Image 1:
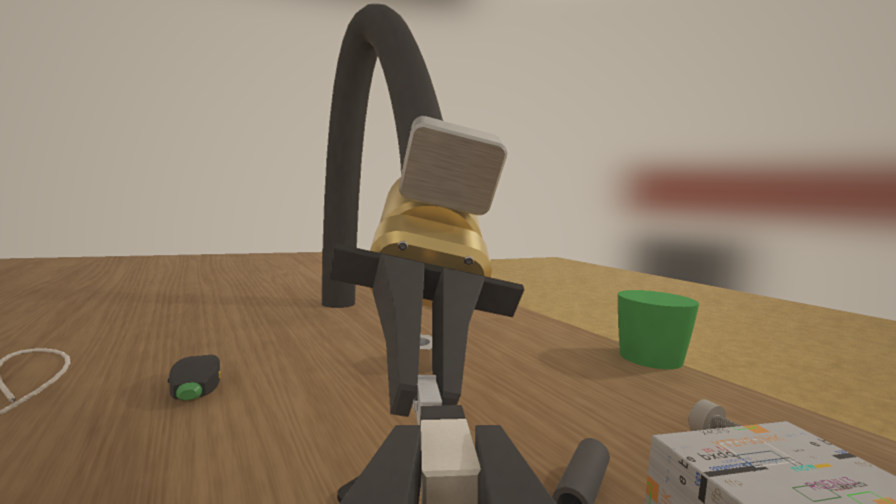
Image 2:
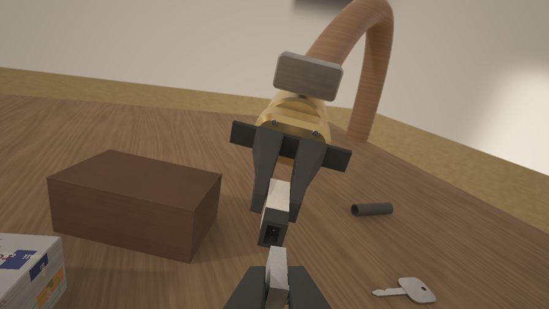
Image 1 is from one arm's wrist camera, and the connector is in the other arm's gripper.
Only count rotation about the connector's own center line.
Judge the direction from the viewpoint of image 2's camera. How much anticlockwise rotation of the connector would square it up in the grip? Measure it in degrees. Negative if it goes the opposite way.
11.3

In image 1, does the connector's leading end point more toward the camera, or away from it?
toward

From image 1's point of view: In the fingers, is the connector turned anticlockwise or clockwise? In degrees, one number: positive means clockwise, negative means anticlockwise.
-11.3

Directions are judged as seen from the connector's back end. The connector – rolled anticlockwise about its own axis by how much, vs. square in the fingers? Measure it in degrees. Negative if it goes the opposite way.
-11.3
